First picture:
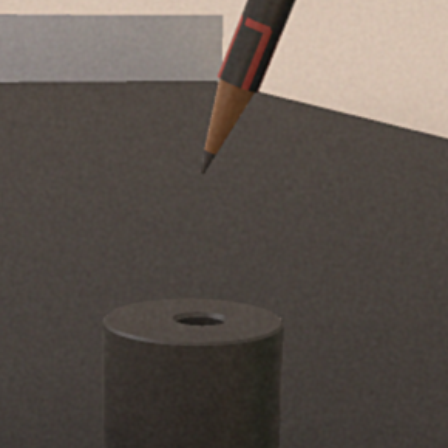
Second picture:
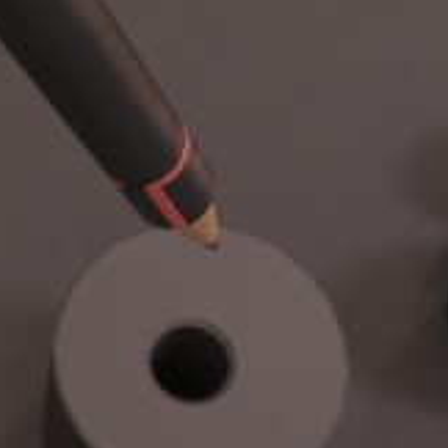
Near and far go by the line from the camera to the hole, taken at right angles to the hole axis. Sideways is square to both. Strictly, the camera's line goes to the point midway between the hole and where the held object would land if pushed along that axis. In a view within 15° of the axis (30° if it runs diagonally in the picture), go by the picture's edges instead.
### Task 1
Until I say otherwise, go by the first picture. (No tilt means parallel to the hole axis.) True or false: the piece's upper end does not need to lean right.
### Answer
true
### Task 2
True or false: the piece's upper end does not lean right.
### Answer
false
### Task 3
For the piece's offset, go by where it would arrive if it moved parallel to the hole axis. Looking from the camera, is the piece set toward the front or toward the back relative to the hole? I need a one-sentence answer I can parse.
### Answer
It is set toward the front.
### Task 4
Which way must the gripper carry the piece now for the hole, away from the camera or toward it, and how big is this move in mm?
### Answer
Away from the camera, 3.2 mm.
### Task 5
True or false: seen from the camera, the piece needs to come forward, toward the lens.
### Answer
False
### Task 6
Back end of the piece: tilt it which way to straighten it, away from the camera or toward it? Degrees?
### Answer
Away from the camera, 4°
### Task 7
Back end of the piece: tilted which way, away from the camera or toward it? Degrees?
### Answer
Toward the camera, 4°
